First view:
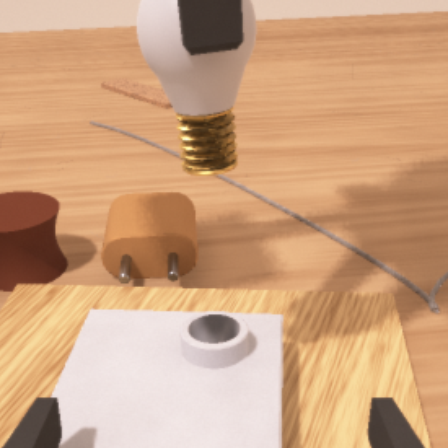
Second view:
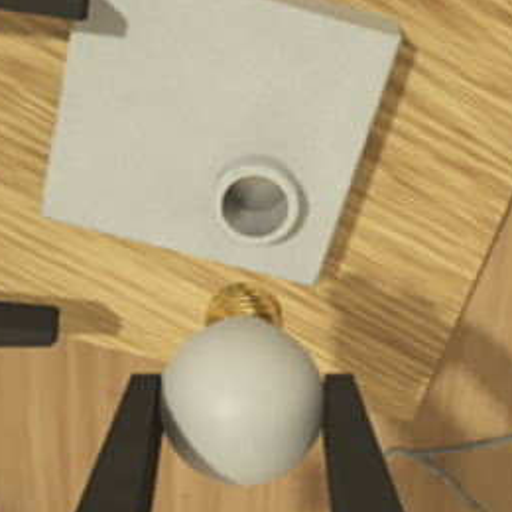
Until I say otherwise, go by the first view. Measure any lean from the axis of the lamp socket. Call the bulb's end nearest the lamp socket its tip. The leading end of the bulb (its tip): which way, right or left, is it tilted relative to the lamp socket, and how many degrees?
Right, 4°

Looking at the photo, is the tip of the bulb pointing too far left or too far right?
It's pointing too far right.
